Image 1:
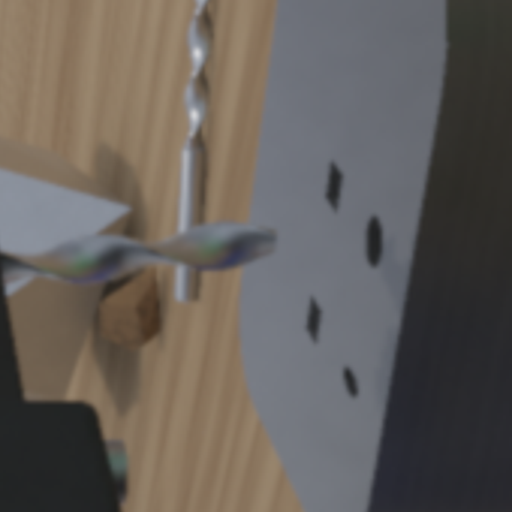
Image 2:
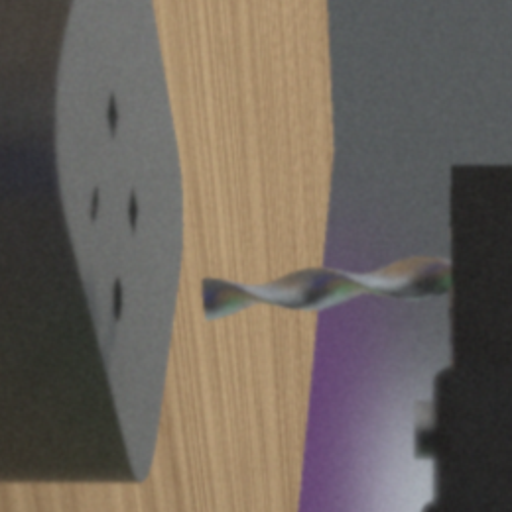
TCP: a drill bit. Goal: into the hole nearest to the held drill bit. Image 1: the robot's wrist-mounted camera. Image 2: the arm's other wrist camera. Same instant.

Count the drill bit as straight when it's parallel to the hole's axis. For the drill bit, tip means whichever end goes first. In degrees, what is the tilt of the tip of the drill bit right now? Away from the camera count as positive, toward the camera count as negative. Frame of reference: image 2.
+5°
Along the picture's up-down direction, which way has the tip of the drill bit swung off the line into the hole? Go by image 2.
Downward
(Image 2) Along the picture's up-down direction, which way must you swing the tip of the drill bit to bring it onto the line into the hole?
Upward
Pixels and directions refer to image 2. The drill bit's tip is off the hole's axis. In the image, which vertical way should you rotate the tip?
Up
